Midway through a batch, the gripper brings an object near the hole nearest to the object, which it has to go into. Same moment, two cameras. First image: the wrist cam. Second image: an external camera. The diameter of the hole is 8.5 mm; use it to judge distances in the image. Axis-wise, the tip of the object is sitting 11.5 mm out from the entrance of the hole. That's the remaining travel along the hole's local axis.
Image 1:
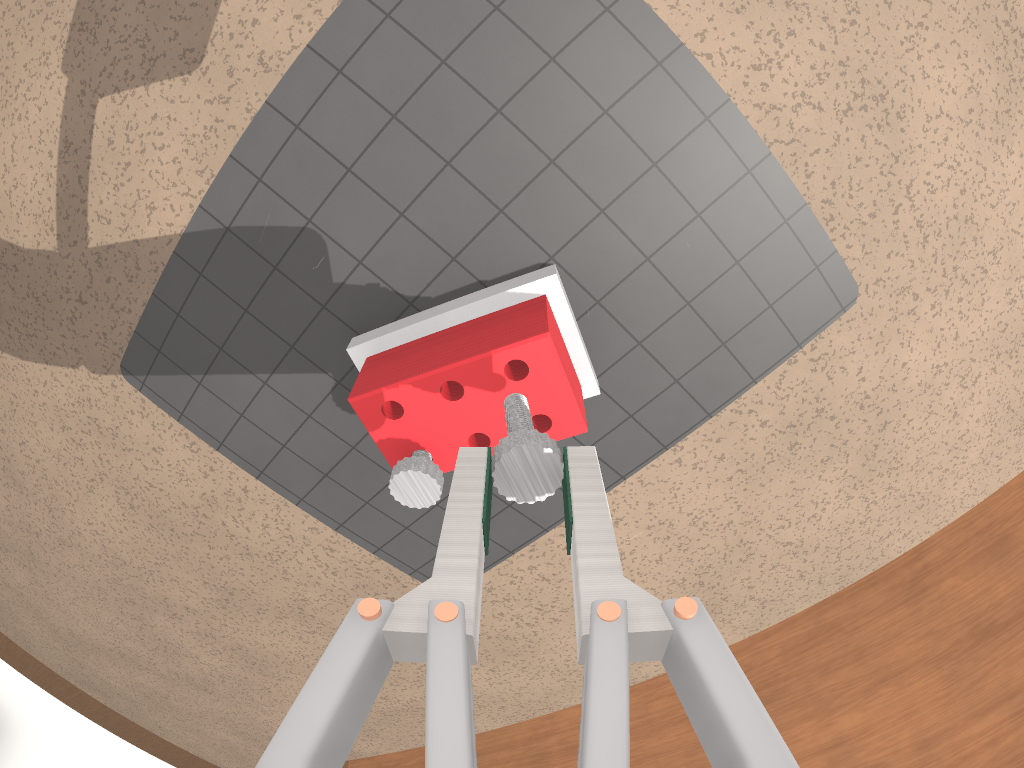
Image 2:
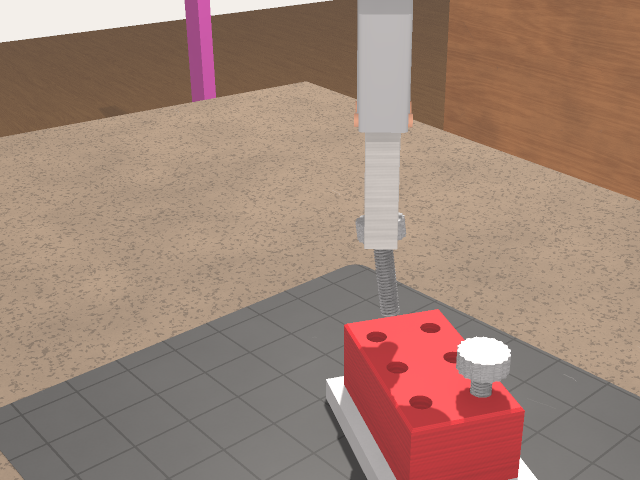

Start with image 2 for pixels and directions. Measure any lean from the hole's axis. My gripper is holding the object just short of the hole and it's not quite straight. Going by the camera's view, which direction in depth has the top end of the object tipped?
Away from the camera
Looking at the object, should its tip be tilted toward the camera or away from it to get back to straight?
away
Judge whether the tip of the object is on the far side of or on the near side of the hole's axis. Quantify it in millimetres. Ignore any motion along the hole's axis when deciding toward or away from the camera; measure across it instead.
near side, 0.1 mm
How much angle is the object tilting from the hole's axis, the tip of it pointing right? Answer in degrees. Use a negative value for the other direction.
7
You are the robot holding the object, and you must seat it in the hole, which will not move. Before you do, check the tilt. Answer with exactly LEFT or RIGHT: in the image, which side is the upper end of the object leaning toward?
LEFT
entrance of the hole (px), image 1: (516, 370)
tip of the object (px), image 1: (515, 403)
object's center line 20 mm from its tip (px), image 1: (521, 435)
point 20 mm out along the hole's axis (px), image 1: (515, 404)
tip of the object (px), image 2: (390, 312)
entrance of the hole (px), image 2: (376, 336)
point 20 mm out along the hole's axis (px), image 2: (377, 293)
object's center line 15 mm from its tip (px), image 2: (386, 278)
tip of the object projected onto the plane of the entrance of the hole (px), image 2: (389, 337)
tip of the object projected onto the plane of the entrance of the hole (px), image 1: (516, 383)
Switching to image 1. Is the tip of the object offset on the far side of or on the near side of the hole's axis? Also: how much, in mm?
far side, 5.3 mm
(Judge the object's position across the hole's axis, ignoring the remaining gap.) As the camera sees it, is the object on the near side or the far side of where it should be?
the far side
